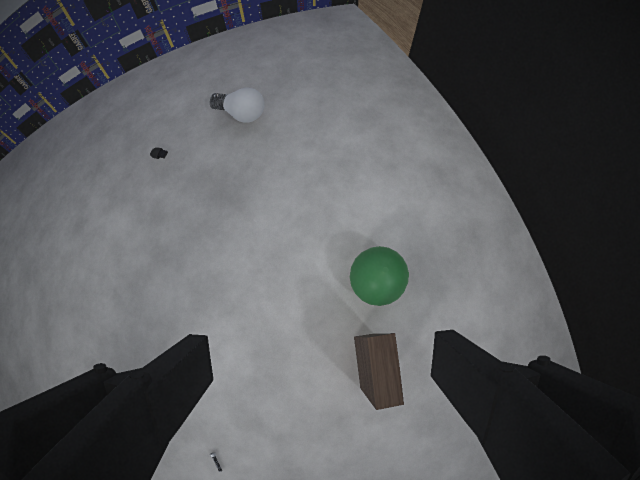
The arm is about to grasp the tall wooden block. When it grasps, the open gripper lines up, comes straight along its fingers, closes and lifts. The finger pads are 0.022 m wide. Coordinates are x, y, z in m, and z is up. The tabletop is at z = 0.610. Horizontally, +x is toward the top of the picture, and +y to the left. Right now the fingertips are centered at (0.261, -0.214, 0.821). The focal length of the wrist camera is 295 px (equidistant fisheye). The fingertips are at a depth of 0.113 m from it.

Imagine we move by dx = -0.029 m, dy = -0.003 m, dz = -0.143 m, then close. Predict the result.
A finger hits the tall wooden block on the way in.

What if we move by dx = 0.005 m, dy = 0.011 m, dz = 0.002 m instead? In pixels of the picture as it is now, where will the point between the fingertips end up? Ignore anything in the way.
(295, 349)
